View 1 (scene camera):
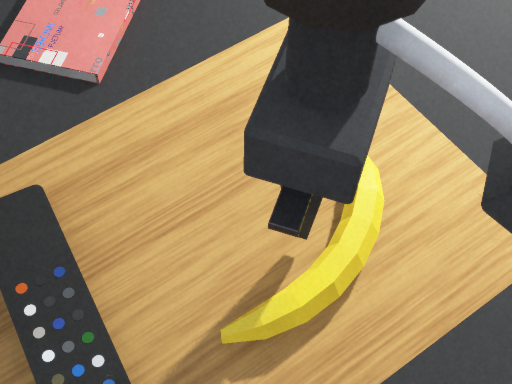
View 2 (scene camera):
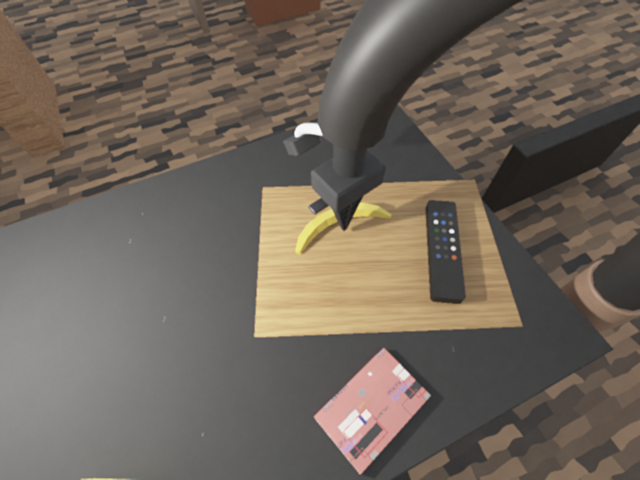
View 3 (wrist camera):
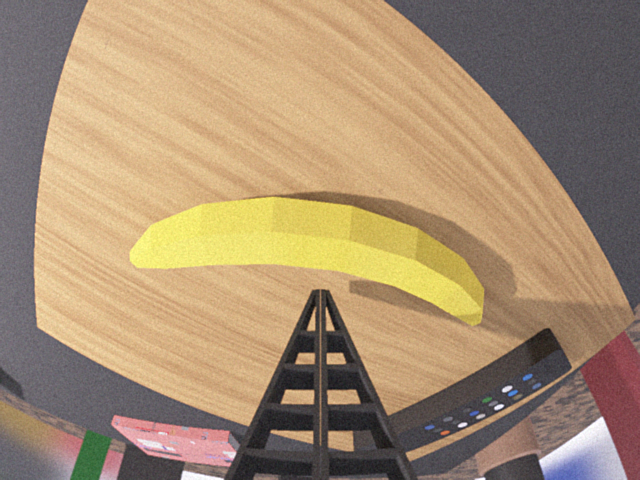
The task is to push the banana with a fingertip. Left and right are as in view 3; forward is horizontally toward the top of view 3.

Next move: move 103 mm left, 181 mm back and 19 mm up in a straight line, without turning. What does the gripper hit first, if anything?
Nothing
